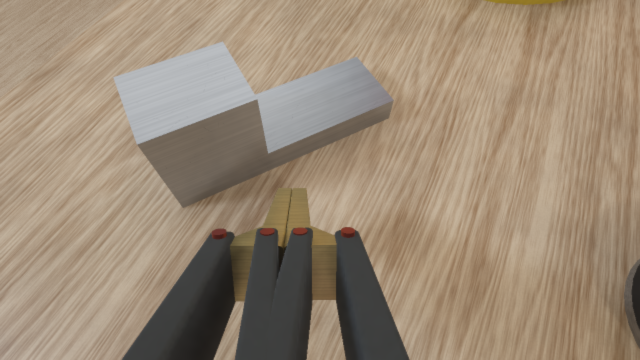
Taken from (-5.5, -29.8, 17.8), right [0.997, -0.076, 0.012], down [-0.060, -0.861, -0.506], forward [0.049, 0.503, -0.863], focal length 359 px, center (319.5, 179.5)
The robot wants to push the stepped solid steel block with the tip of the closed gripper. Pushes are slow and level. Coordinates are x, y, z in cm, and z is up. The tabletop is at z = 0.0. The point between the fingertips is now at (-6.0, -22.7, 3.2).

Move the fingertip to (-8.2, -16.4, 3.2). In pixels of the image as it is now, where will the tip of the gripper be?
(245, 105)

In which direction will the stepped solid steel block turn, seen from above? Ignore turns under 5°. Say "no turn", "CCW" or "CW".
CCW
